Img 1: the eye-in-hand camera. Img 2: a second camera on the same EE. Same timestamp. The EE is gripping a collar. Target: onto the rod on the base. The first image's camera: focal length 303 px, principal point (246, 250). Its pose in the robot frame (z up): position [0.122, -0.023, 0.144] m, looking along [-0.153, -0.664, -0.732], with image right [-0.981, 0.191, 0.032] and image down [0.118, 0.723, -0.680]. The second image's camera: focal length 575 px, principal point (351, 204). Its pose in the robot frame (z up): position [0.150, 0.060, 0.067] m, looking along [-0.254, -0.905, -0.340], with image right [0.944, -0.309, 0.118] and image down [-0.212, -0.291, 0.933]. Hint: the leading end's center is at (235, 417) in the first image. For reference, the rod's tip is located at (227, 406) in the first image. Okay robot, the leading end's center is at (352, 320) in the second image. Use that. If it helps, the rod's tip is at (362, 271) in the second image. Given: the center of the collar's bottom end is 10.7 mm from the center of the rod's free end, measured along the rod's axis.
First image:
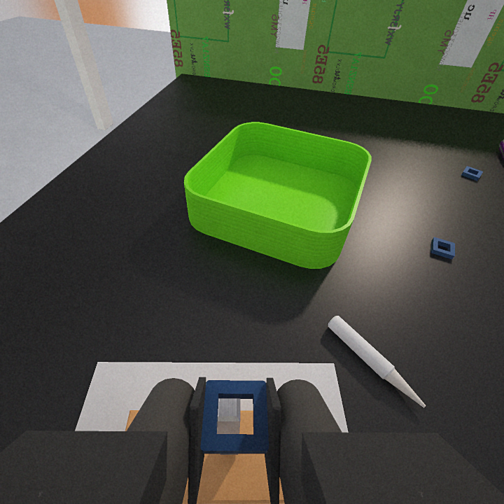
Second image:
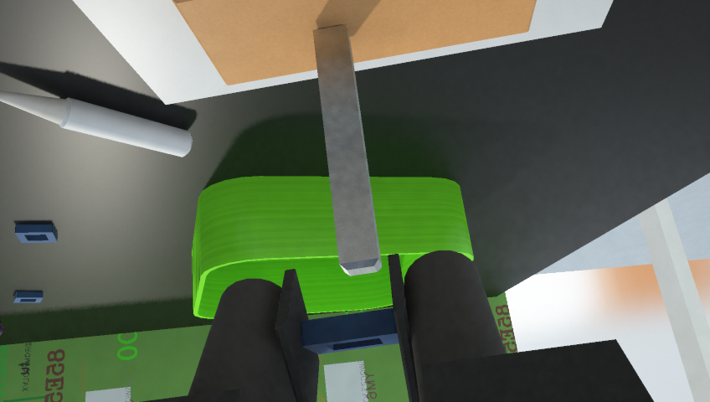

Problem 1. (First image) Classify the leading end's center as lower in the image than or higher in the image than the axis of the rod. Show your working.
Leading end at (235, 417), rod at (227, 406)
Gap along the axis ≈ 10.7 mm
Pushed straight on, it lands at (235, 427)
Its miss has a component of 20.8 px down in the image
Scale that way ≈ 3.55 px/mm
Offset = 20.8 / 3.55 = 5.9 mm
So: lower
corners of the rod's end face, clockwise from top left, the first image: (219, 396), (236, 397), (236, 416), (218, 416)
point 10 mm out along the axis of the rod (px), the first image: (227, 396)
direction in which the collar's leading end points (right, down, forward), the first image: [-0.03, 0.68, 0.73]
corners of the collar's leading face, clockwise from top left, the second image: (298, 320), (394, 307), (399, 320), (316, 332)
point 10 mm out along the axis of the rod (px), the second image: (368, 319)
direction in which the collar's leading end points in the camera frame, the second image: [-0.12, -0.93, 0.34]
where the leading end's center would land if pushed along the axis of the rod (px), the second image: (346, 266)
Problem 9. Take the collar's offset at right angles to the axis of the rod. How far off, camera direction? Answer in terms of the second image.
5.6 mm too close to the camera.
